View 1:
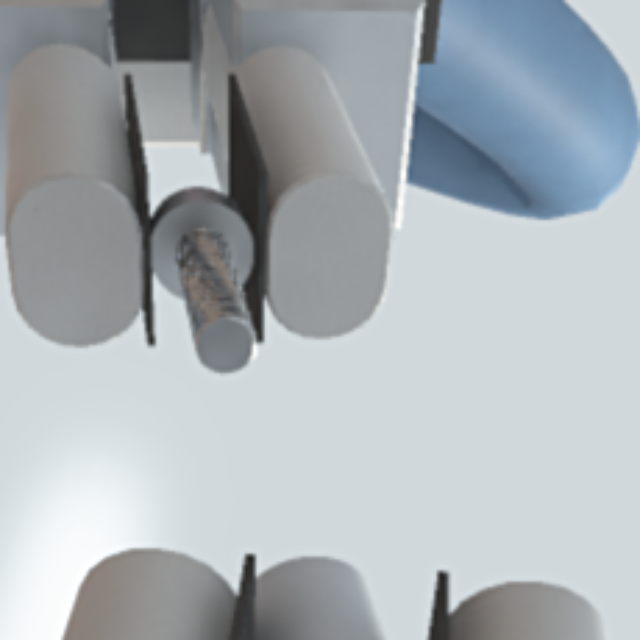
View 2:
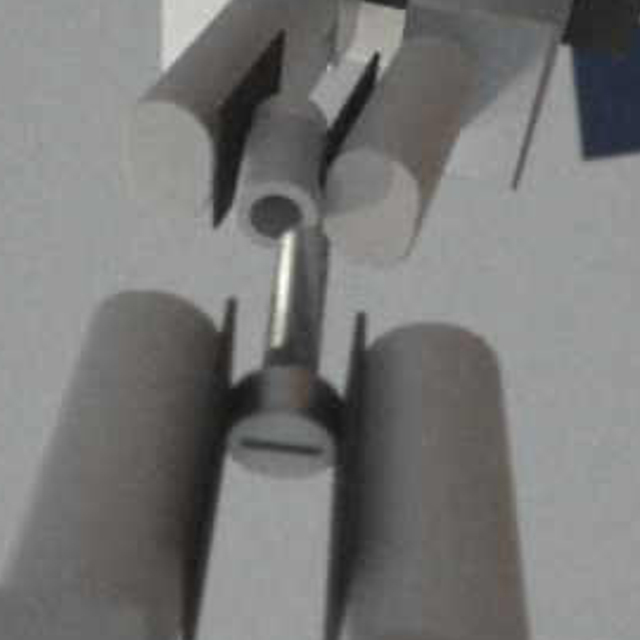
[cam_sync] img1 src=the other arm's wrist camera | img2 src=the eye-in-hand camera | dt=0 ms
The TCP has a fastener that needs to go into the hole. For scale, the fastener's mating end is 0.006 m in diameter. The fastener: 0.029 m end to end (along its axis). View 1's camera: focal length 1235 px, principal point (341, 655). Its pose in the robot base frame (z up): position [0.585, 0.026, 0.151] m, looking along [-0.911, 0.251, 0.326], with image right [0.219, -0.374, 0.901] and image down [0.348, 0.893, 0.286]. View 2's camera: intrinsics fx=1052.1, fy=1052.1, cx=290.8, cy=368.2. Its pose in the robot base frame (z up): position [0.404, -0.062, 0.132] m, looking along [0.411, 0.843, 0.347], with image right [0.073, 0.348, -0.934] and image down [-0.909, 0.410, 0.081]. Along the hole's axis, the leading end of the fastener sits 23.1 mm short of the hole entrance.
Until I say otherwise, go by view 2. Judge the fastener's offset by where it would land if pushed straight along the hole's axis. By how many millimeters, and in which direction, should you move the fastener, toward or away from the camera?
13.1 mm away from the camera
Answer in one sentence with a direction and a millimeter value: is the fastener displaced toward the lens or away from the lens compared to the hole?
It is displaced 13.1 mm toward the lens.
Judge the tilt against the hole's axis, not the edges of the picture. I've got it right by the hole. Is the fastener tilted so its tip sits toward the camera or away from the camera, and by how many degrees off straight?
Tip toward the camera, 5°
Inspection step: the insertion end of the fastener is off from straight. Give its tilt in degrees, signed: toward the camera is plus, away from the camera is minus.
5°
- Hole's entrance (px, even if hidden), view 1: (304, 606)
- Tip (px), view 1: (226, 346)
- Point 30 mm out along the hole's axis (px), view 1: (259, 421)
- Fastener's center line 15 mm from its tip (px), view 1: (210, 285)
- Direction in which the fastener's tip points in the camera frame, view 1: [0.18, 0.62, -0.77]
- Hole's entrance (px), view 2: (276, 217)
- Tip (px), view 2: (305, 244)
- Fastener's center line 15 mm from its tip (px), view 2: (293, 339)
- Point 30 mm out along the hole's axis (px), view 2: (254, 364)
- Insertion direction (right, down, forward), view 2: [0.07, -0.68, 0.73]
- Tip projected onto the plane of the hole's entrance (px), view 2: (316, 138)
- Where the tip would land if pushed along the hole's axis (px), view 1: (259, 490)
